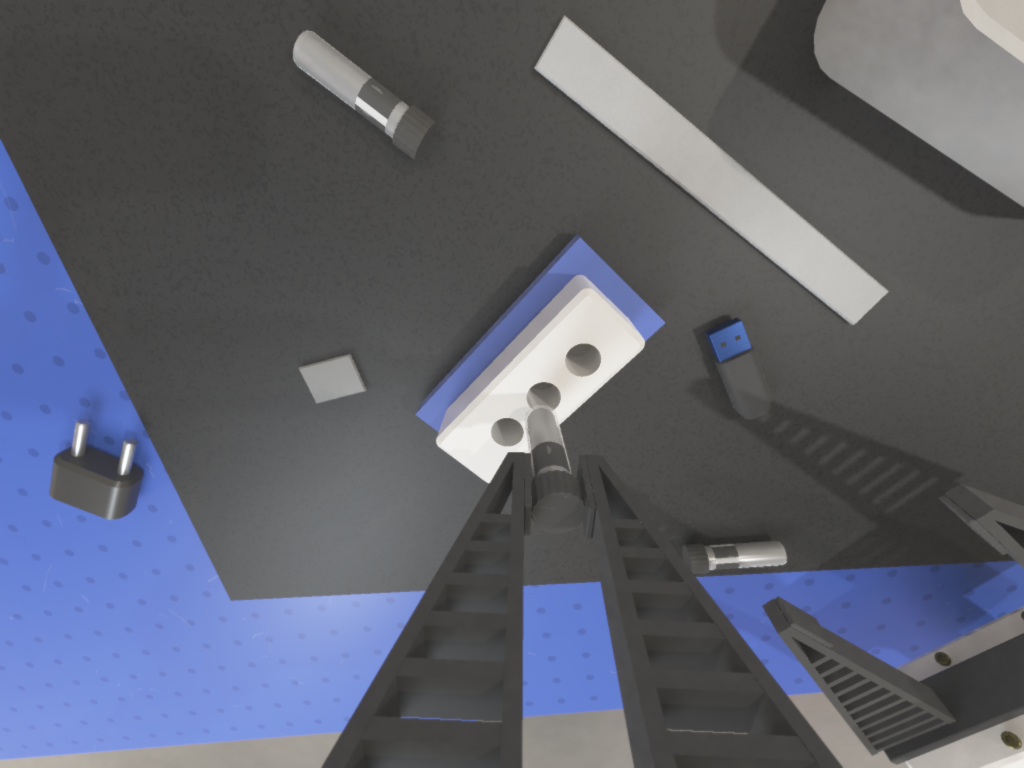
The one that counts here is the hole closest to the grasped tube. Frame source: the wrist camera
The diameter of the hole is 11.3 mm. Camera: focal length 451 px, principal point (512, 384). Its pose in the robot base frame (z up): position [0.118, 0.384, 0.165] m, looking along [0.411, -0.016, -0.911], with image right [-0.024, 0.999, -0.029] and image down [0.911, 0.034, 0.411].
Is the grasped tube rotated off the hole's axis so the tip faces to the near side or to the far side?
Near side
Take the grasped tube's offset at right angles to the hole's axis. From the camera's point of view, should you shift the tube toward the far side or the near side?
The near side
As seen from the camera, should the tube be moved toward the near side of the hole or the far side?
near
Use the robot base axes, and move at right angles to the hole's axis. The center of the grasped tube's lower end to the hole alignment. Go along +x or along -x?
-x
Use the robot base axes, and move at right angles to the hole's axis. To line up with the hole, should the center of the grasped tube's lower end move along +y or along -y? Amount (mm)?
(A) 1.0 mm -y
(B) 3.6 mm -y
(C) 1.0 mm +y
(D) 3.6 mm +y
C
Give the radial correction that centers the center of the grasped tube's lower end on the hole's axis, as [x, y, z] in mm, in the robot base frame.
[-3.4, 1.0, 0.0]
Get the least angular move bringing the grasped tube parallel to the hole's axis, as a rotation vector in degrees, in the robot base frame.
[4, -3, 0]
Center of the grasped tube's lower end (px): (540, 417)
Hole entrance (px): (543, 397)
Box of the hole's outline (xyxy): [526, 382, 560, 412]
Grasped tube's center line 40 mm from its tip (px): (557, 507)
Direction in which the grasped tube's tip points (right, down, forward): [-0.04, -0.46, 0.88]
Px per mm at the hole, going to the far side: 2.8
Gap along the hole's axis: 7.2 mm
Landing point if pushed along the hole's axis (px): (539, 407)
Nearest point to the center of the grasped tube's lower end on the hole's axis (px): (544, 407)
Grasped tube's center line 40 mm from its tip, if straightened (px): (545, 499)
